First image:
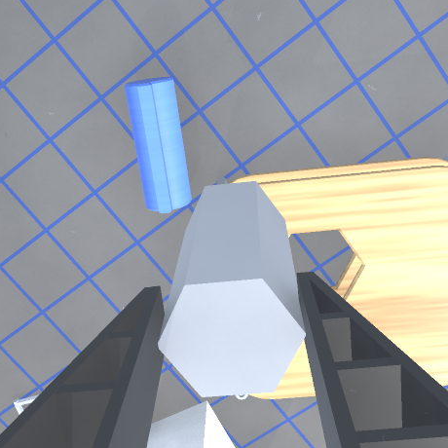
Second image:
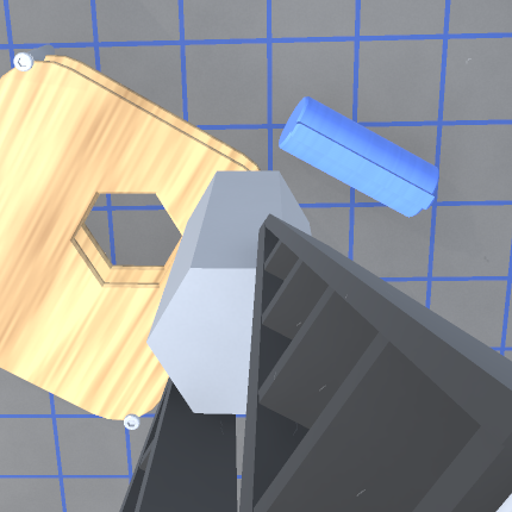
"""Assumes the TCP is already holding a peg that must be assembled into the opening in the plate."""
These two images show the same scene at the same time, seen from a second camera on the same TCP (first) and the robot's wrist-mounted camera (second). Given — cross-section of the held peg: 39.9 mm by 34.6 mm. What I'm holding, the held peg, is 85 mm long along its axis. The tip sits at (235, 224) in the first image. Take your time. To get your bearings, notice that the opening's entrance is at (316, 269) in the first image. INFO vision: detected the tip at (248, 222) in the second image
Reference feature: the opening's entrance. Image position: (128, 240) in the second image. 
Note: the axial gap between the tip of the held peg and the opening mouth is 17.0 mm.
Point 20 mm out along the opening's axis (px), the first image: (323, 289)
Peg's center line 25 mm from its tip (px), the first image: (234, 249)
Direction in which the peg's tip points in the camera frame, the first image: [0.05, -0.34, 0.94]
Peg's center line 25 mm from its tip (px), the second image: (245, 248)
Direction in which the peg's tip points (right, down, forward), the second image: [0.05, -0.28, 0.96]
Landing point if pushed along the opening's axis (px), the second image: (248, 205)
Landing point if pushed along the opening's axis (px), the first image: (235, 211)
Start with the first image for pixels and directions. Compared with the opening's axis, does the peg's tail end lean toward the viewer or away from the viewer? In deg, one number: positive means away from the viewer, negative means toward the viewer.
2
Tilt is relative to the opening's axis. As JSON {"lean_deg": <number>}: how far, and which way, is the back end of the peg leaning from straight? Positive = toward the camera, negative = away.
{"lean_deg": -2}
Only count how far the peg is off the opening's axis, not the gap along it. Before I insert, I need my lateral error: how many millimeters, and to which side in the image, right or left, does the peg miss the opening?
30 mm, left
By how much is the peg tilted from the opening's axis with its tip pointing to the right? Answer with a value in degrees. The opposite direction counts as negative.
1
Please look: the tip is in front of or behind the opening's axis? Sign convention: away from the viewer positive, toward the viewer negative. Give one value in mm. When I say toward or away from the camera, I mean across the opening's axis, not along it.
-33
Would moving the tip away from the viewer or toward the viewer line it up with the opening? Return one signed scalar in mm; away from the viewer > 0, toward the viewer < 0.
33
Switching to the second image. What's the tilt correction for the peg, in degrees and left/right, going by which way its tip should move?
2° left
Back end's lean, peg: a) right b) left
b
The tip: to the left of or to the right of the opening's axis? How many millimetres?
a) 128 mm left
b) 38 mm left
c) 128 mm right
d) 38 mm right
d
